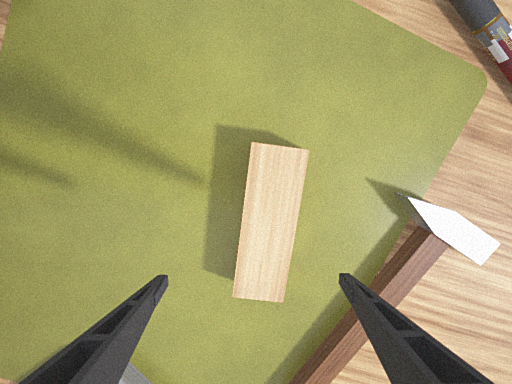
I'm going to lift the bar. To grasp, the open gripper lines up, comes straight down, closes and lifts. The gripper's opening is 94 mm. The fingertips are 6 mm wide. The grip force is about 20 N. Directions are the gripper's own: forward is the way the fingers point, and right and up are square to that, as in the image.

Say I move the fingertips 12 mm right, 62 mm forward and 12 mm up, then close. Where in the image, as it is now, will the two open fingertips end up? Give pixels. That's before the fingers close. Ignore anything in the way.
(207, 222) and (328, 221)

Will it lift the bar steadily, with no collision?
Yes

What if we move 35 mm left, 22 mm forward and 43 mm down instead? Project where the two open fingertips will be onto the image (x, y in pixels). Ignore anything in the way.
(131, 320) and (271, 319)

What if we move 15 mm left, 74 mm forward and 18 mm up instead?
(177, 210) and (292, 210)

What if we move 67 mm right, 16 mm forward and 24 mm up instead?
(286, 227) and (442, 226)

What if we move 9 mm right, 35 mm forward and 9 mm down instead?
(198, 262) and (333, 261)

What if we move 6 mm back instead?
(164, 286) and (342, 284)
